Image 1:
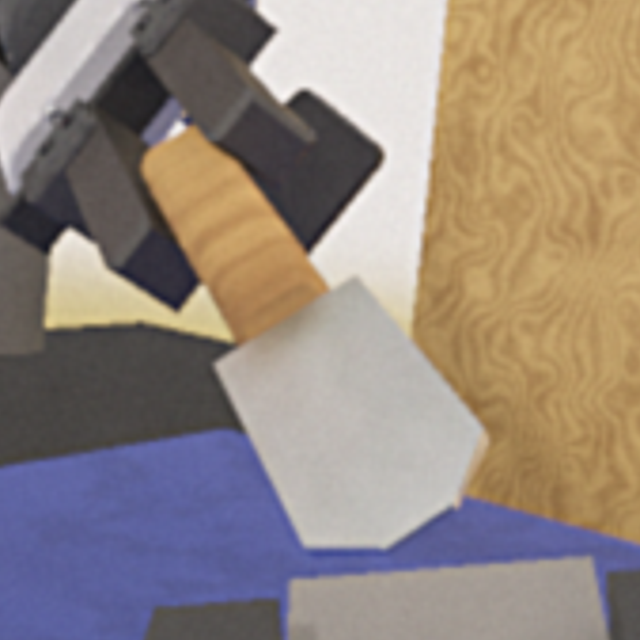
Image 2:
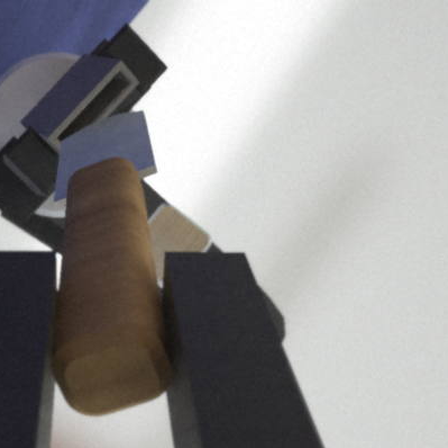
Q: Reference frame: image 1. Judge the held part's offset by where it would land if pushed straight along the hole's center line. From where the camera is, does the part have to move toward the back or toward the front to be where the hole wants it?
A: back
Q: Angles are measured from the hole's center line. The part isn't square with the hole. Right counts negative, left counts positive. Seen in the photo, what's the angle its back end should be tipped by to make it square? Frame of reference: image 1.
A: -18°
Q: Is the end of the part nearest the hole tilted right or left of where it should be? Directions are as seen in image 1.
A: right
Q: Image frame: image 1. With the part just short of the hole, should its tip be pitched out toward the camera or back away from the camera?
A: Back away from the camera
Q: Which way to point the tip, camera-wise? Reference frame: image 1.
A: Away from the camera.
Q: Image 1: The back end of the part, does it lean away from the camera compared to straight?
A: Yes
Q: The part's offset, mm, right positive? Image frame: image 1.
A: -1.9 mm
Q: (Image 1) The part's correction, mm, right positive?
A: 1.9 mm
